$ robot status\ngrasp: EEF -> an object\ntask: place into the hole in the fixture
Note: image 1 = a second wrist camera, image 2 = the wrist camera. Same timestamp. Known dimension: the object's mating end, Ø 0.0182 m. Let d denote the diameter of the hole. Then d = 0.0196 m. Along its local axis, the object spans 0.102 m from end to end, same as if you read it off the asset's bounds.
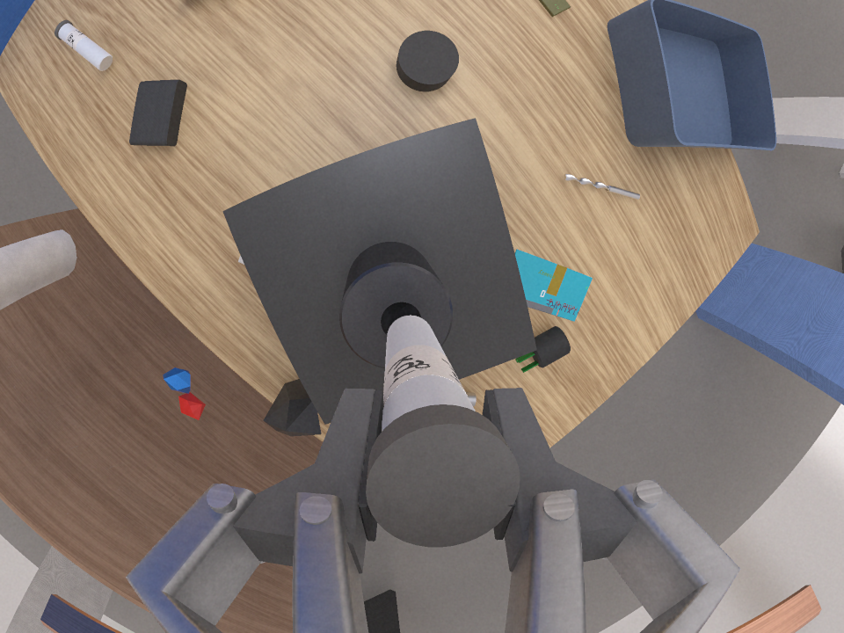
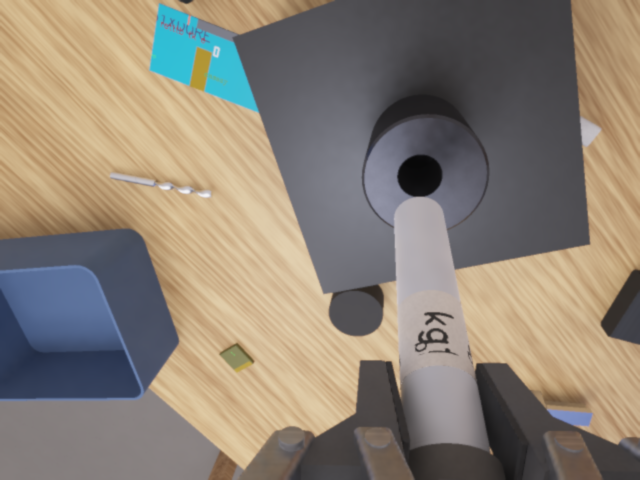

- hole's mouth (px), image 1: (401, 321)
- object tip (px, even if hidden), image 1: (410, 337)
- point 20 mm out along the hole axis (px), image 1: (404, 338)
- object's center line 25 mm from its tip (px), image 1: (413, 353)
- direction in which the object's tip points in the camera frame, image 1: [-0.08, -0.15, 0.99]
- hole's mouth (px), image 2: (419, 176)
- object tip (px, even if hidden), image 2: (418, 216)
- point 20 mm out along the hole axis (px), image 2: (421, 191)
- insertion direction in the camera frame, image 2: [0.14, -0.43, 0.89]
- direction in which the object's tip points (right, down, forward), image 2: [0.10, -0.60, 0.80]
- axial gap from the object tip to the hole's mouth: 32.6 mm
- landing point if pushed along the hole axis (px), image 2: (415, 188)
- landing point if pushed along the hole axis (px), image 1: (403, 310)
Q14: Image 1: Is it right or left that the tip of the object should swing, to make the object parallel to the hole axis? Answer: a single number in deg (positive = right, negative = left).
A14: -1
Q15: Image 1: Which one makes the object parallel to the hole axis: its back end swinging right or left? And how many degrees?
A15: 1° right
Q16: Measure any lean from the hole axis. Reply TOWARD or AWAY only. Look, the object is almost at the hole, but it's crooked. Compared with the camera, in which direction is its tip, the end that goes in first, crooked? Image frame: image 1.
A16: AWAY
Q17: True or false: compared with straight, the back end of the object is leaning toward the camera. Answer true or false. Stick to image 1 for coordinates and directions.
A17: true
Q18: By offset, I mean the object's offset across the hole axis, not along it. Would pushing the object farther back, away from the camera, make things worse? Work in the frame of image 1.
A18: No
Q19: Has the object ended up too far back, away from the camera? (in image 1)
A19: No
